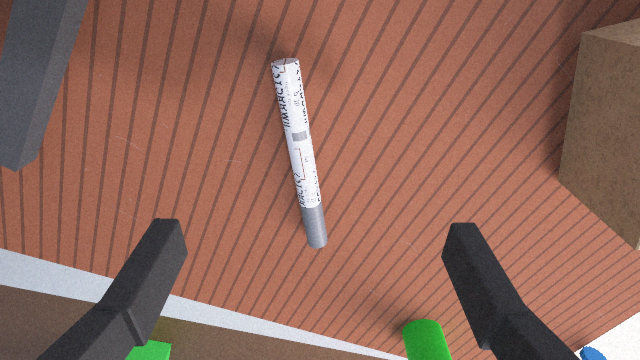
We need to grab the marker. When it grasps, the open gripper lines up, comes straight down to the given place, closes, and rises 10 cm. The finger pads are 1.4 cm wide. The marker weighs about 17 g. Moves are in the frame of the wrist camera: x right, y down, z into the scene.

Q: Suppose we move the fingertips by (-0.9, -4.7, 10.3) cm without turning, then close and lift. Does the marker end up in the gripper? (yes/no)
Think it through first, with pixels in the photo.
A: Open fingertips: (235, 137) and (371, 139)
Their height above the table: 0.7 cm
Way in: clear.
The fingers overlap it by 0.9 cm from their tips.
Width at the pads: 1.7 cm
Once gripped, the pads press on it head-on.
Weight: about 17 g
Center of mass: (304, 166), 2.1 cm horizontally from the middle of where it's gripped
The pads can hold that.
Answer: yes

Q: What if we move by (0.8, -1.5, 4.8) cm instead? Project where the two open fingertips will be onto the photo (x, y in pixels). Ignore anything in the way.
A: (240, 189) and (423, 192)

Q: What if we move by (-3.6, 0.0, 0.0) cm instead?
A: (77, 236) and (339, 240)

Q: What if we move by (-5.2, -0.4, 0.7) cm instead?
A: (49, 221) and (295, 224)

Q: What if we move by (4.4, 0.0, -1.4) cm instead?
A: (314, 244) and (610, 248)

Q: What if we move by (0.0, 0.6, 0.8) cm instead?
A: (193, 249) and (437, 252)

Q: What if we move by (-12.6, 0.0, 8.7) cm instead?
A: (35, 211) and (183, 213)

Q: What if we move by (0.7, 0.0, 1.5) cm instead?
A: (219, 229) and (448, 233)

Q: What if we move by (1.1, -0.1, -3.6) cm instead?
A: (165, 261) and (551, 266)
